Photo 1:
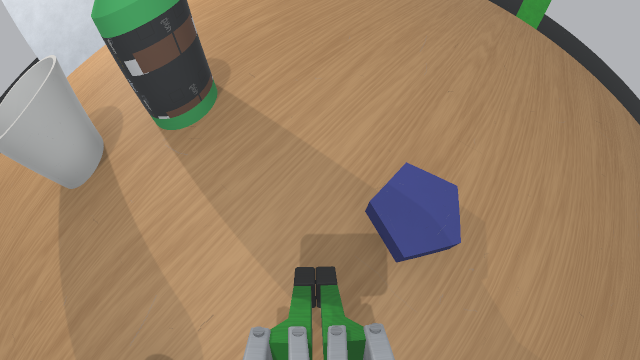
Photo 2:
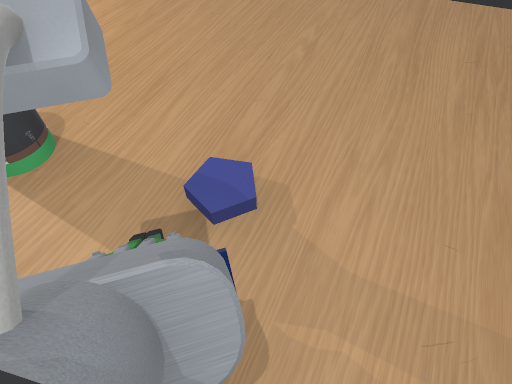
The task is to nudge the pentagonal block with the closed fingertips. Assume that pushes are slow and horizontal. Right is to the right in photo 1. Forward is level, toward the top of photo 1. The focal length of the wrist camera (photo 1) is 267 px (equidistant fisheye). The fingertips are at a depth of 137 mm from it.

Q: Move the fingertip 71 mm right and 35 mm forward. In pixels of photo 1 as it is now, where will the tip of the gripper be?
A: (431, 216)

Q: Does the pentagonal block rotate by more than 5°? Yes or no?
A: Yes
